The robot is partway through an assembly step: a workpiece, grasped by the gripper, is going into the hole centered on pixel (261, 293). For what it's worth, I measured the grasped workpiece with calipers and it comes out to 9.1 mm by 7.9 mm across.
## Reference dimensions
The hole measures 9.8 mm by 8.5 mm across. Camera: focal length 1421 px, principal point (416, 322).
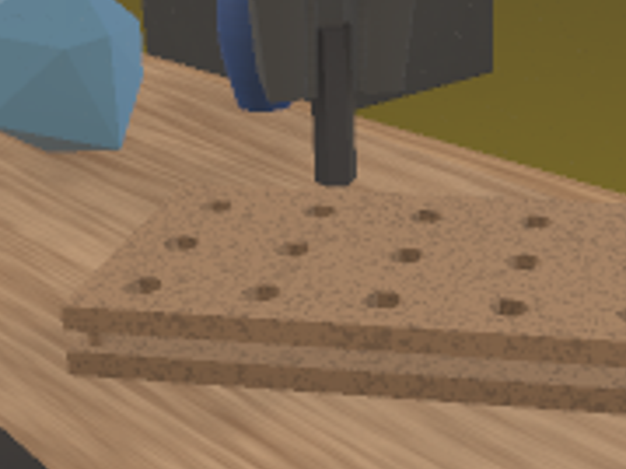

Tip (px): (336, 182)
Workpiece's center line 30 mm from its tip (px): (330, 44)
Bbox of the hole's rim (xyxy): [241, 285, 282, 301]
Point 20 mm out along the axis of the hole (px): (256, 208)
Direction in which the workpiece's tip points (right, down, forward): [0.02, 0.91, 0.42]
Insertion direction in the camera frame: [0.02, 0.91, 0.42]
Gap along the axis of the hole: 25.2 mm
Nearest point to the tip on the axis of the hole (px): (254, 185)
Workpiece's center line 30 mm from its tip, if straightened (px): (330, 44)
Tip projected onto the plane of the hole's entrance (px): (340, 289)
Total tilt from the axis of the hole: 0°
